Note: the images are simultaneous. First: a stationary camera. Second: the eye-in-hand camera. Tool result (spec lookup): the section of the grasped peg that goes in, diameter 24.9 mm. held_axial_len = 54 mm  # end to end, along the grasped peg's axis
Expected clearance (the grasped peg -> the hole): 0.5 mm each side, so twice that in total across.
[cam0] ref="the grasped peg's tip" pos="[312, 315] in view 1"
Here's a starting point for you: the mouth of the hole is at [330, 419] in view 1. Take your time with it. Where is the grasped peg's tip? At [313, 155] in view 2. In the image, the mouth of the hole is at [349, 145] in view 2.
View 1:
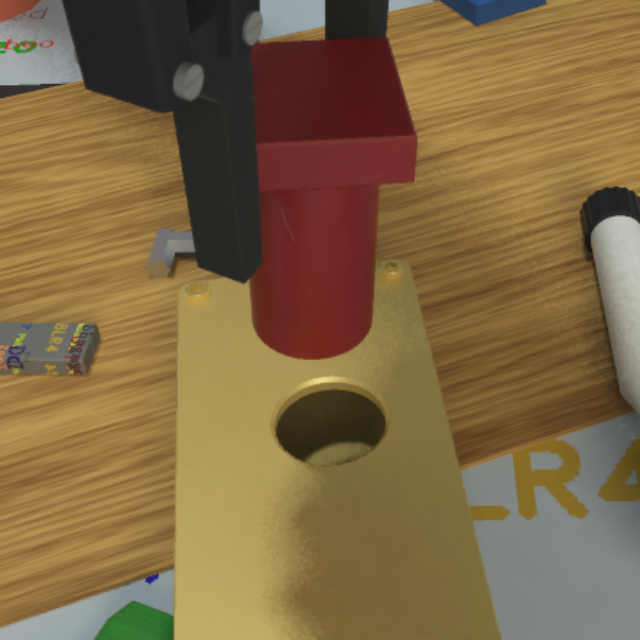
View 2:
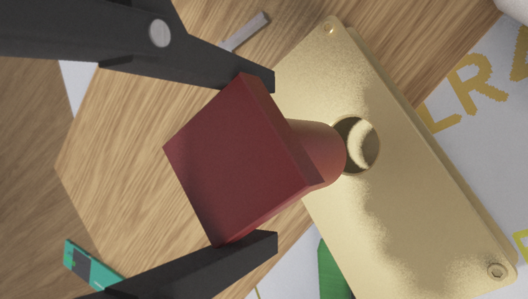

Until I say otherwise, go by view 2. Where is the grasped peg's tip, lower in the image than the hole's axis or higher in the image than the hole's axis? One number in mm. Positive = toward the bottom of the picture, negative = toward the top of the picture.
3.2
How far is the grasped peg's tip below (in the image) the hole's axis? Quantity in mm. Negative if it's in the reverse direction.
3.2
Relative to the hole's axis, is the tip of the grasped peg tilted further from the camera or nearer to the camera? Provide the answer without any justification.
further
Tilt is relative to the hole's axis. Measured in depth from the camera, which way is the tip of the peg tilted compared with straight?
Away from the camera
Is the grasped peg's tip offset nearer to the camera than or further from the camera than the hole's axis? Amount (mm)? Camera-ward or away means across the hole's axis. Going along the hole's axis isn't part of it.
0.1 mm nearer
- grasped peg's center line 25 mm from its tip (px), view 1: [311, 221]
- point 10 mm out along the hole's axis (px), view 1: [327, 389]
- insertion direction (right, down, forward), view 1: [0.05, 0.72, 0.69]
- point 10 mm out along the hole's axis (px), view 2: [340, 145]
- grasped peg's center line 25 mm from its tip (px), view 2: [281, 158]
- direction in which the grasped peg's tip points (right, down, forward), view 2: [0.51, -0.03, 0.86]
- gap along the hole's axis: 35.1 mm
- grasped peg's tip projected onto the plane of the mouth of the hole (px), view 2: [350, 152]
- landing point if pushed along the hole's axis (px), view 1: [324, 429]
